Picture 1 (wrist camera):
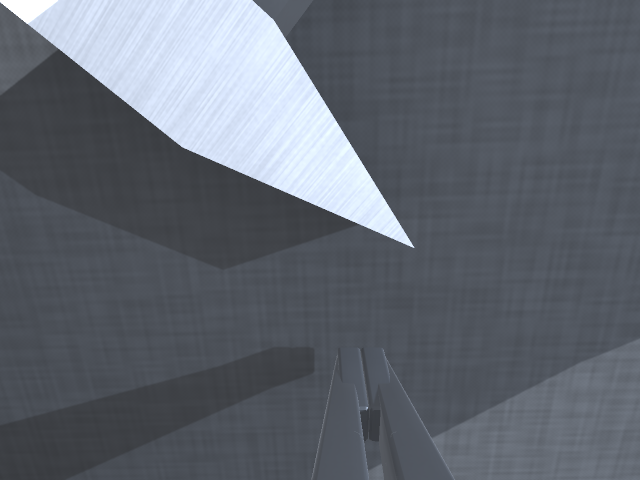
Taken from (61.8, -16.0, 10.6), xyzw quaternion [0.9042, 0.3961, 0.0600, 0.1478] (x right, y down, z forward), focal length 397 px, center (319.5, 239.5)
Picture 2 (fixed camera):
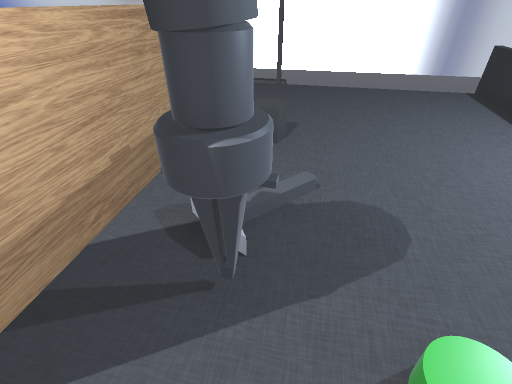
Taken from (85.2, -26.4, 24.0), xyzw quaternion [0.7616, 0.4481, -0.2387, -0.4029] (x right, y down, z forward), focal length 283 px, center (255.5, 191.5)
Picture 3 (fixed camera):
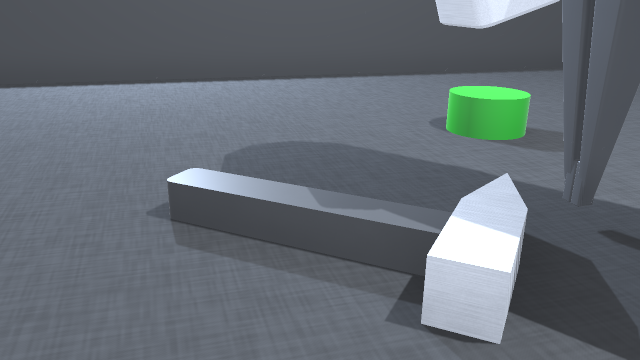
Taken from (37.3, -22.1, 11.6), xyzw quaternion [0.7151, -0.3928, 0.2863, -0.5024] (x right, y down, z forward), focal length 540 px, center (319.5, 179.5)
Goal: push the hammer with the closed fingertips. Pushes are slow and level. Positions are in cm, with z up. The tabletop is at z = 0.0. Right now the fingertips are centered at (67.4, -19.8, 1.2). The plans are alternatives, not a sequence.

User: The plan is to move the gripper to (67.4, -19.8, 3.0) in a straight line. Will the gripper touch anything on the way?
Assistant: No

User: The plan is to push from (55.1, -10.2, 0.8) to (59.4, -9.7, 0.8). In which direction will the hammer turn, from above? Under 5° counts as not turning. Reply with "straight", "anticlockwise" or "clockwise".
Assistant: clockwise

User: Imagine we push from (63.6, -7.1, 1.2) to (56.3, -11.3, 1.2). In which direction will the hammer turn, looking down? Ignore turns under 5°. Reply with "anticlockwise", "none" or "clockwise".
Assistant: anticlockwise
